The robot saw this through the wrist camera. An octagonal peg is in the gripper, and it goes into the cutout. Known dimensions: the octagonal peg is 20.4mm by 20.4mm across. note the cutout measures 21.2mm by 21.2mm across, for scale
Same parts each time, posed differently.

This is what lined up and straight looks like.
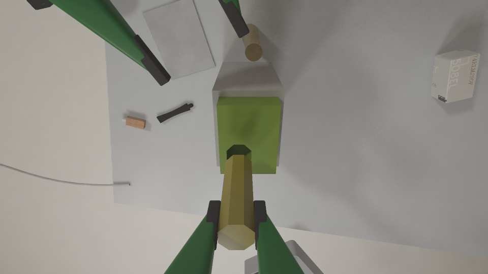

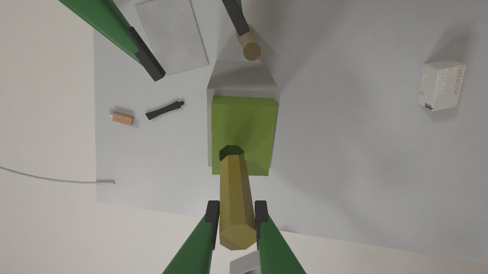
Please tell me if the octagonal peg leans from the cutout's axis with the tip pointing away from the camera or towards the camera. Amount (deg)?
0°

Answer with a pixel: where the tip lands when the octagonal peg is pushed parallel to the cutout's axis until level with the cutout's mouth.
(233, 157)

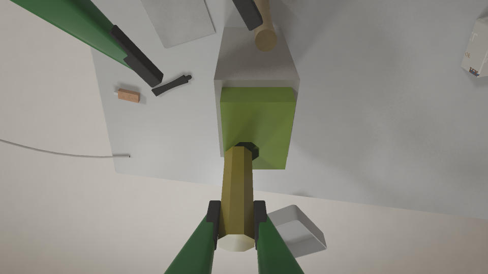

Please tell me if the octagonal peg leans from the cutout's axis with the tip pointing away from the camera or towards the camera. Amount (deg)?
0°

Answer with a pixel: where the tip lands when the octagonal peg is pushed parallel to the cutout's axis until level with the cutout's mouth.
(238, 155)

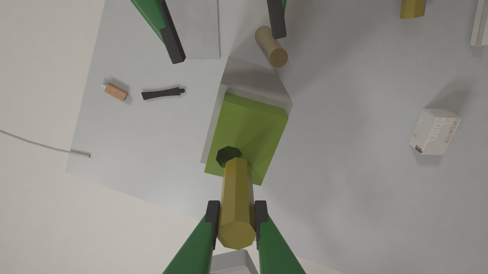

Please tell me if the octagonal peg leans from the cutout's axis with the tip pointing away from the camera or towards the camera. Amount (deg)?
away, 4°

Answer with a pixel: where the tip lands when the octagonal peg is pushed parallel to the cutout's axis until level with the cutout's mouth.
(237, 166)

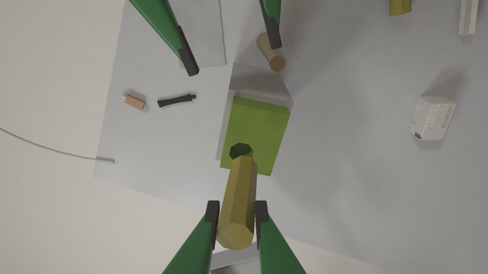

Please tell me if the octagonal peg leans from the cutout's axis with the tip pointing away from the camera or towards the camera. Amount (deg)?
away, 1°

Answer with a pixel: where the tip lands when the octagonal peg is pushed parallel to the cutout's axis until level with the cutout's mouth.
(244, 148)

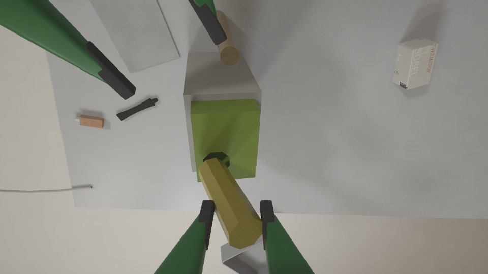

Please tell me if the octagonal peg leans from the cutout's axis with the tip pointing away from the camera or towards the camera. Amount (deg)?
away, 8°

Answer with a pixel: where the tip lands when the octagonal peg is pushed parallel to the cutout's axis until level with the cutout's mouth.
(211, 165)

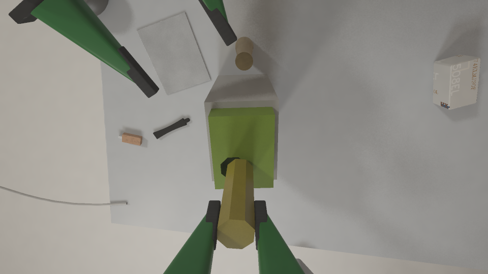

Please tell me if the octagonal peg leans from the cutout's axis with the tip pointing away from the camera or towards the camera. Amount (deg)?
away, 2°

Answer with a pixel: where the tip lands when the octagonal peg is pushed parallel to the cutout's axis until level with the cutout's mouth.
(240, 168)

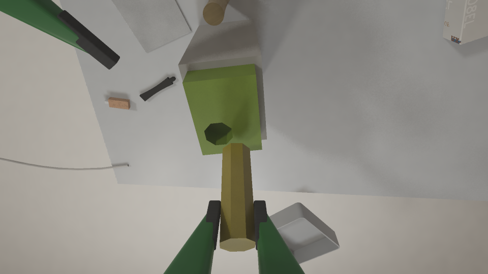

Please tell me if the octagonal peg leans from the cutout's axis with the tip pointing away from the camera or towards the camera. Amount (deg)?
towards, 9°

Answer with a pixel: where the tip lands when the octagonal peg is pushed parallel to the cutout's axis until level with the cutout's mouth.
(236, 142)
